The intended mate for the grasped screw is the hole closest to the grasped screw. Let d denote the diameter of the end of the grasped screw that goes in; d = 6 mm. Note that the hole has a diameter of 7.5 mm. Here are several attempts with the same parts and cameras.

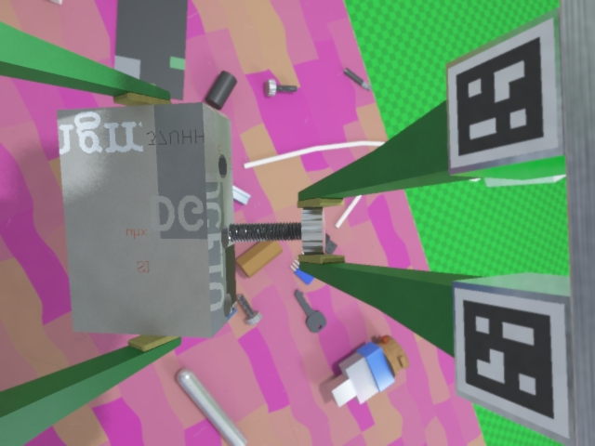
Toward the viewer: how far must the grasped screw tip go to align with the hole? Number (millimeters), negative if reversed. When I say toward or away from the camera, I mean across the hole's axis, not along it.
-2.0

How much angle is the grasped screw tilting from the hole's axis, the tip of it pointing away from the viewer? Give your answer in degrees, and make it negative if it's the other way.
-1.0
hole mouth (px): (225, 237)
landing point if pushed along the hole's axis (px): (223, 232)
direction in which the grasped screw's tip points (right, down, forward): [-0.99, 0.02, 0.13]

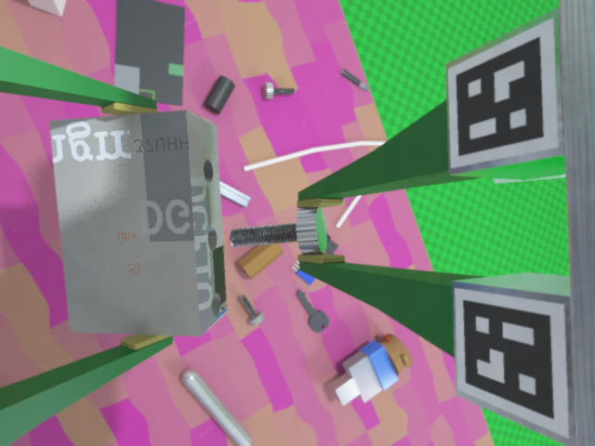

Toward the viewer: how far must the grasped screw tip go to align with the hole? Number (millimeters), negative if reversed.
-1.9

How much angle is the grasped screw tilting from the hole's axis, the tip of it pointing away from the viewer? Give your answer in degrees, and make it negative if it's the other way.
+6.0
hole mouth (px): (212, 239)
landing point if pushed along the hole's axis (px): (210, 238)
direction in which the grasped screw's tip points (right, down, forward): [-0.96, 0.09, 0.27]

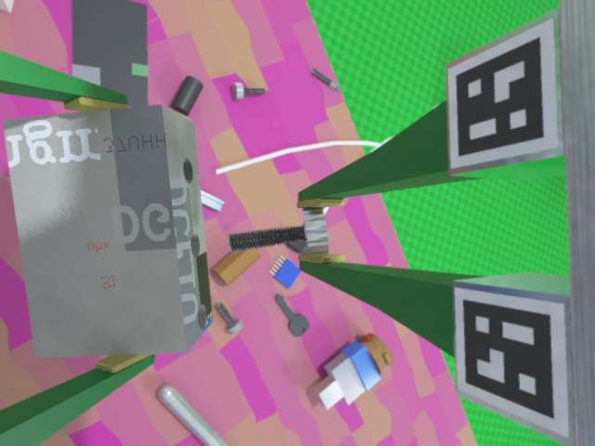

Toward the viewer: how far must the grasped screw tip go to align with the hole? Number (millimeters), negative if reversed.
+1.2

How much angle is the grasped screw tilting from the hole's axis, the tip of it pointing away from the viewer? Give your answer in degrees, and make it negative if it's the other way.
-4.9
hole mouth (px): (195, 245)
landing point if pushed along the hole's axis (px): (196, 245)
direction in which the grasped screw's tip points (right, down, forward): [-0.99, 0.15, 0.00]

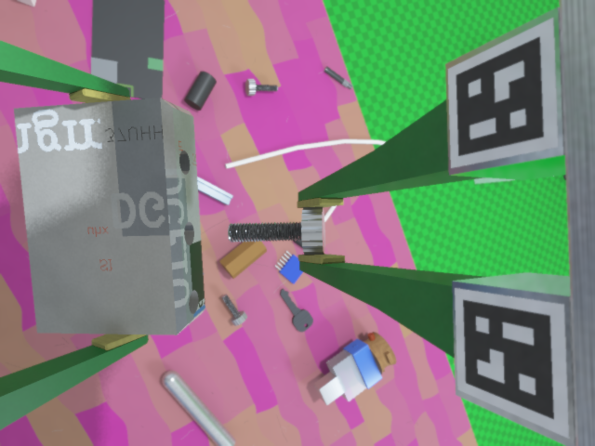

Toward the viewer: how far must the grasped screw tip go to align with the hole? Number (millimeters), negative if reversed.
0.0

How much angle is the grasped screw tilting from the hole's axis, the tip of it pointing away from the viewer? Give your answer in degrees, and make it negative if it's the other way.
0.0
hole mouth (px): (189, 233)
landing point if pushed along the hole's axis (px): (189, 233)
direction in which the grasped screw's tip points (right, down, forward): [-0.99, 0.02, 0.13]

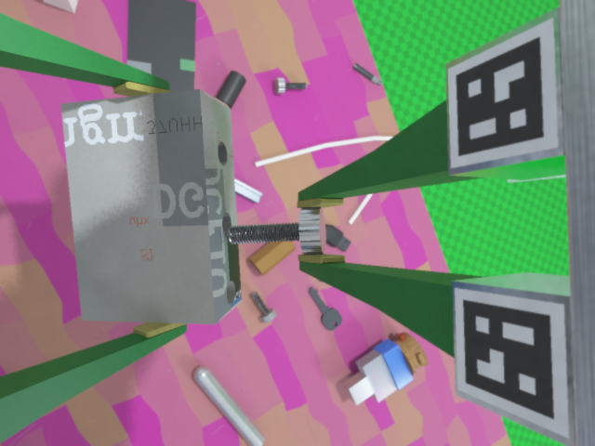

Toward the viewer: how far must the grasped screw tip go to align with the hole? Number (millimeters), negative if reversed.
-0.7

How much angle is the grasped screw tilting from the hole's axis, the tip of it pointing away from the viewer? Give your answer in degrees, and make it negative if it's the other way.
+0.1
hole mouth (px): (226, 224)
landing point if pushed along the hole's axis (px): (226, 234)
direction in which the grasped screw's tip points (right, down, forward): [-0.98, 0.05, 0.20]

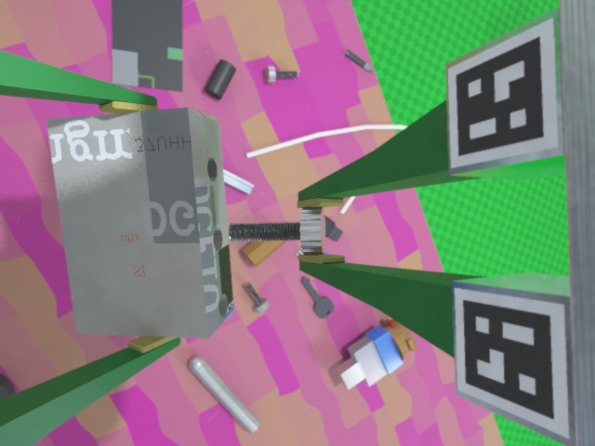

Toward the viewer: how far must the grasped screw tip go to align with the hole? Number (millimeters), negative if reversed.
-2.1

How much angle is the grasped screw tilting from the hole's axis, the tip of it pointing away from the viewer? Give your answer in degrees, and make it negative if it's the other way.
-0.7
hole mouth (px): (218, 239)
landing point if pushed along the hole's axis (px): (215, 232)
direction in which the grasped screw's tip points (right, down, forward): [-0.99, 0.02, 0.17]

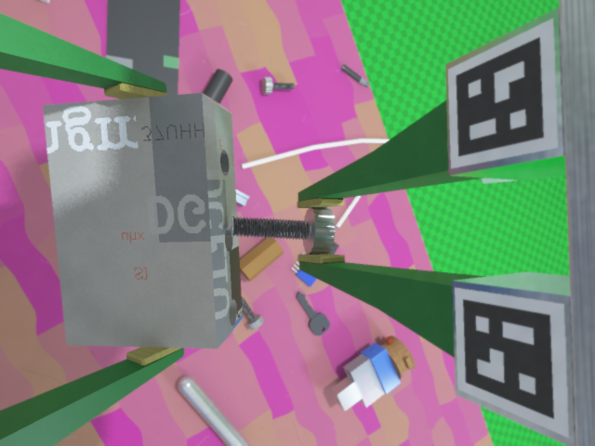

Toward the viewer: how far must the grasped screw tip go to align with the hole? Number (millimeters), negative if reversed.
-2.5

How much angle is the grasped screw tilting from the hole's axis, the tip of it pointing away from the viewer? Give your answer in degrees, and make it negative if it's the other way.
-22.1
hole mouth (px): (229, 239)
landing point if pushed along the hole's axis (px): (226, 226)
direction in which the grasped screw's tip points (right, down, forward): [-0.97, -0.06, -0.24]

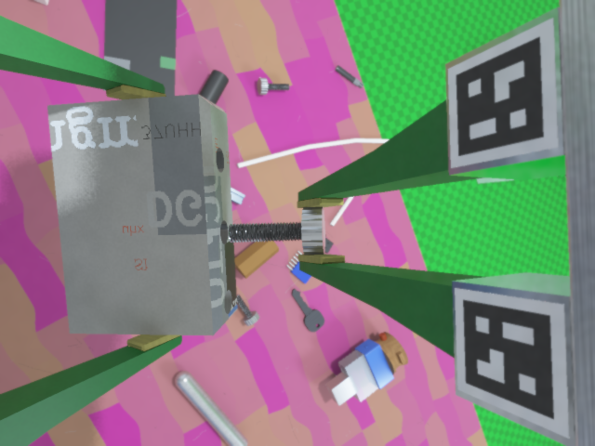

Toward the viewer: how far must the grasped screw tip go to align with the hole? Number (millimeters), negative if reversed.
+0.3

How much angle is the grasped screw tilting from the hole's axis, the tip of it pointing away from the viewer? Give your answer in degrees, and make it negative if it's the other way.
0.0
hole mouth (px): (224, 232)
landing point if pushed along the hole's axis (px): (224, 233)
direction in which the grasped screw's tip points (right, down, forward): [-0.99, 0.03, 0.13]
